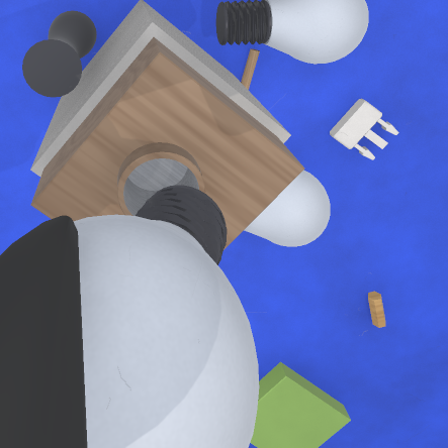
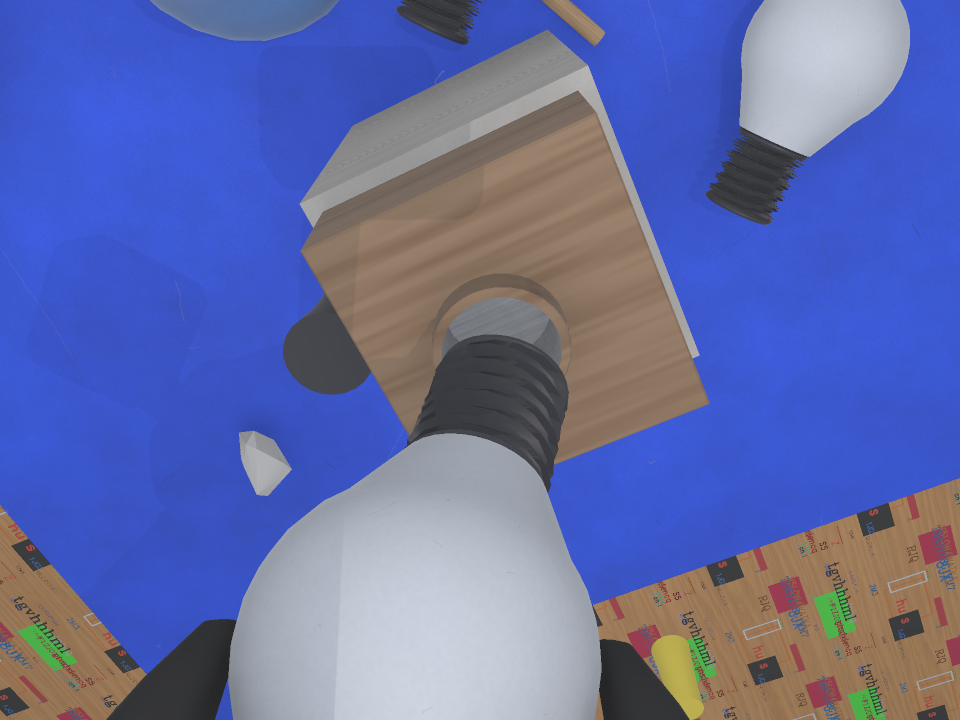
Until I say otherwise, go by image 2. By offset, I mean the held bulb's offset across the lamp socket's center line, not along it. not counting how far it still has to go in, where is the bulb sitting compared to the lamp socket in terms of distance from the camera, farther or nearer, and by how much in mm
nearer, 5.5 mm
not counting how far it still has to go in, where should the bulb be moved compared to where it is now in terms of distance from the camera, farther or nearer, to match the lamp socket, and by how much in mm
farther, 5.5 mm
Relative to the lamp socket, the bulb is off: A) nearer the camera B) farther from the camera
A
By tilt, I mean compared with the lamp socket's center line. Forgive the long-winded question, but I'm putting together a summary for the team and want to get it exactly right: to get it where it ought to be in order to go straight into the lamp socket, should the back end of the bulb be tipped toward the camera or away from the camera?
Toward
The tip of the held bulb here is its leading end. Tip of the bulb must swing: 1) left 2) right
1
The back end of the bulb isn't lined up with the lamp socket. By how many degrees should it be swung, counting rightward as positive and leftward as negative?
+16°
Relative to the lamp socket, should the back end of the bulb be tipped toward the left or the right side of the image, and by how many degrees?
Toward the right side, 16 degrees
